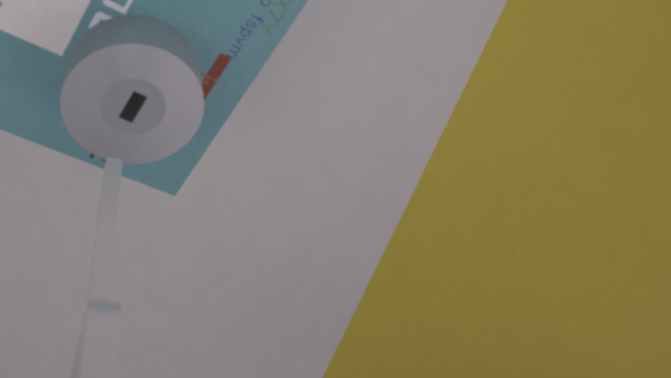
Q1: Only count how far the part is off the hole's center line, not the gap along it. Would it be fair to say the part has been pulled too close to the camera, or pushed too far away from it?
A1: pushed
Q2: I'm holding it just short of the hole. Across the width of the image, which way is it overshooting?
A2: To the left.
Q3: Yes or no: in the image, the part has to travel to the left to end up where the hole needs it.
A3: No
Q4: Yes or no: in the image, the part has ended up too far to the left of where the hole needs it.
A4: Yes
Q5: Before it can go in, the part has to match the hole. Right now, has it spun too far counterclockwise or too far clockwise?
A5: counterclockwise
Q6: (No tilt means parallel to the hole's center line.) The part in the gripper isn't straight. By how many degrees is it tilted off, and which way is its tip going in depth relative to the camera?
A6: 5°, tip toward the camera
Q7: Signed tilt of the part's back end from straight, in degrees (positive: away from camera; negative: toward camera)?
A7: +5°
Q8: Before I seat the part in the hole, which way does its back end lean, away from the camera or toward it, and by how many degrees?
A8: Away from the camera, by 5 degrees.
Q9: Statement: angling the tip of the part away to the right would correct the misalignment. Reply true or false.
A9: false
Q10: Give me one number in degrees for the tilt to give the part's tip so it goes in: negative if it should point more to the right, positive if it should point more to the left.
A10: +2°
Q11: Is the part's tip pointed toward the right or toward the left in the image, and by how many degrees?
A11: Toward the right, 2°
